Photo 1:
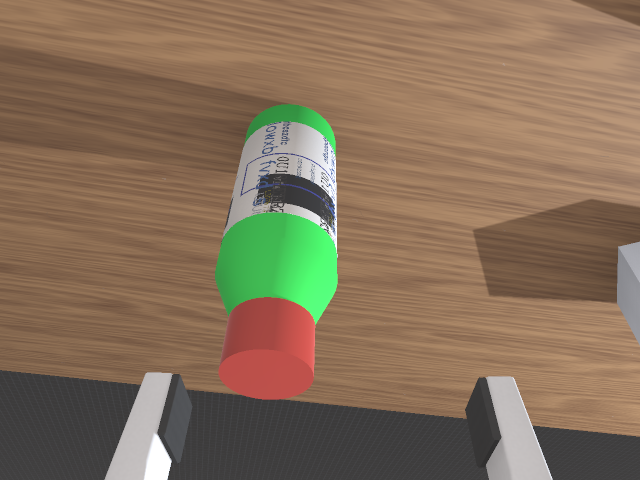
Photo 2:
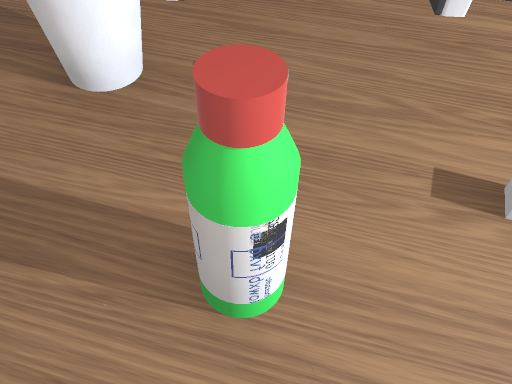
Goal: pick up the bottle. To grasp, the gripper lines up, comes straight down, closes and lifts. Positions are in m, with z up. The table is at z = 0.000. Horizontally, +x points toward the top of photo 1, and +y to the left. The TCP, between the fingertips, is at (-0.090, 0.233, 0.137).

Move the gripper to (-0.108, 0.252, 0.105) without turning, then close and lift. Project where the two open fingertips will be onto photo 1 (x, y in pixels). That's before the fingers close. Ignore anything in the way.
(159, 324) and (376, 326)

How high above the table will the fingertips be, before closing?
0.105 m

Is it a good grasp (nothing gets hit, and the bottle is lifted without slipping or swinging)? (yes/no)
yes

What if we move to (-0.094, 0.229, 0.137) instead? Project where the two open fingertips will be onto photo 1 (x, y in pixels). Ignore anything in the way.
(206, 398) and (483, 401)

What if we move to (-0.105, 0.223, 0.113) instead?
(244, 342) and (474, 345)

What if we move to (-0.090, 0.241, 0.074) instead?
(202, 218) and (407, 220)

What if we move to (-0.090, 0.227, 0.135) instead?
(211, 379) and (490, 382)
